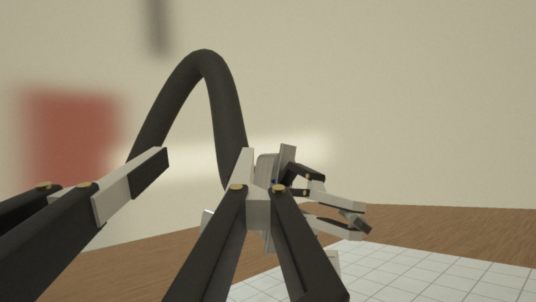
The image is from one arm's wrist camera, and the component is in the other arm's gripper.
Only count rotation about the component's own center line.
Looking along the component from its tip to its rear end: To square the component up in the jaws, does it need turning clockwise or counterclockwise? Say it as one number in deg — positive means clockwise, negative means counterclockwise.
-27
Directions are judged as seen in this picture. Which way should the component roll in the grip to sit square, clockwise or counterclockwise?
Counterclockwise
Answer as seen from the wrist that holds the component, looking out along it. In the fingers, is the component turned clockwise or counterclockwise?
Counterclockwise
